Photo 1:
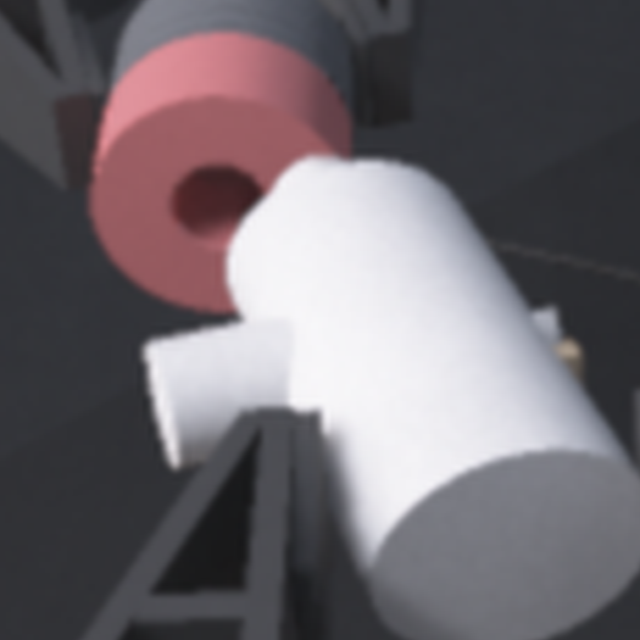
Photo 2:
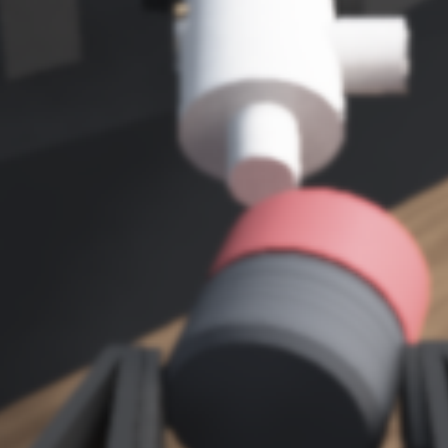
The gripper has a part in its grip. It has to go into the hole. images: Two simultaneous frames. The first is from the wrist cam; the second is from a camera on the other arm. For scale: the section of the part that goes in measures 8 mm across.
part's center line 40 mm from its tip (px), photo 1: [467, 468]
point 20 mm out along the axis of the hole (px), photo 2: [364, 180]
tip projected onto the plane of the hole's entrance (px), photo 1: [320, 144]
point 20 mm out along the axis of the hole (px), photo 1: [205, 348]

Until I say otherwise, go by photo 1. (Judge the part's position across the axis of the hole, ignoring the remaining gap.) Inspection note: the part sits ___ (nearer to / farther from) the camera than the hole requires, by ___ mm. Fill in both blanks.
Nearer to, 7 mm

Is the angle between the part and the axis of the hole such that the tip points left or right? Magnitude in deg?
left, 15°

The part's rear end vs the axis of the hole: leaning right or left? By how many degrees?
right, 15°

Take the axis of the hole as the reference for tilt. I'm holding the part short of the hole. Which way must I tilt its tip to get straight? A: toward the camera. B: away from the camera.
A

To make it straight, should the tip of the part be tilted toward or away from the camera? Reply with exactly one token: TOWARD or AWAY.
TOWARD
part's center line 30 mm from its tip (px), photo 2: [258, 37]
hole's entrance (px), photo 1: [220, 206]
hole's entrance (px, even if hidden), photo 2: [325, 278]
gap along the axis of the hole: 8 mm
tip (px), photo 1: [317, 198]
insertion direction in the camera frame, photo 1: [-0.04, -0.54, 0.84]
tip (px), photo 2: [262, 181]
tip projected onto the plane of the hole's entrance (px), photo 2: [242, 222]

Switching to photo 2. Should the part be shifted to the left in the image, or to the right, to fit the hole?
It should be shifted to the right.

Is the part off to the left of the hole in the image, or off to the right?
It's off to the left.
